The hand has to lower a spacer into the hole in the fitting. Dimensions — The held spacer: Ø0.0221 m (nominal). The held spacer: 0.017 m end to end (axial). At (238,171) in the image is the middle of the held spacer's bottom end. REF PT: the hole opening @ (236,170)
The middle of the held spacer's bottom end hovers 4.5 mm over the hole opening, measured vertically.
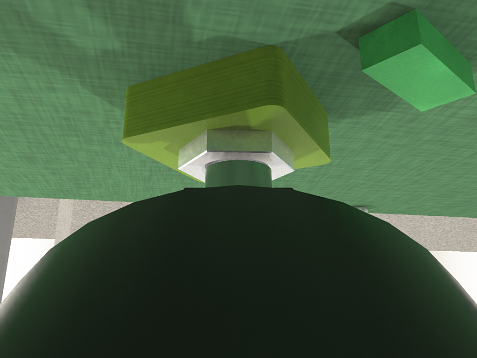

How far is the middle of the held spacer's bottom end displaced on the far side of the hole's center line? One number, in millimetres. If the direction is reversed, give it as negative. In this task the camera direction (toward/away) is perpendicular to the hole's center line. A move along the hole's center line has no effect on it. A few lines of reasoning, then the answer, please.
Leading end at (238,171), hole at (236,170)
Gap along the axis ≈ 4.5 mm
Pushed straight in, it lands at (238,158)
Its miss has a component of 11.8 px closer to the camera
Scale that way ≈ 0.96 px/mm
Offset = 11.8 / 0.96 = 12.3 mm
Answer: -12.3

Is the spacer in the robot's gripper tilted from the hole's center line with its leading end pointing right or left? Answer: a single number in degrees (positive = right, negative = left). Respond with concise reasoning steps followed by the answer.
Leading end at (238,171)
10 mm back along its center line: (238,200)
If it were straight, that would be at (238,200)
The difference has a component of 0.0 px right
At about 3.06 px/mm, that's 0.0 / 3.06 = 0.0 mm
Its tail end leans asin(0.0 / 10) = 0° that way
Answer: 0

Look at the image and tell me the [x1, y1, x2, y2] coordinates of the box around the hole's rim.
[204, 159, 268, 180]
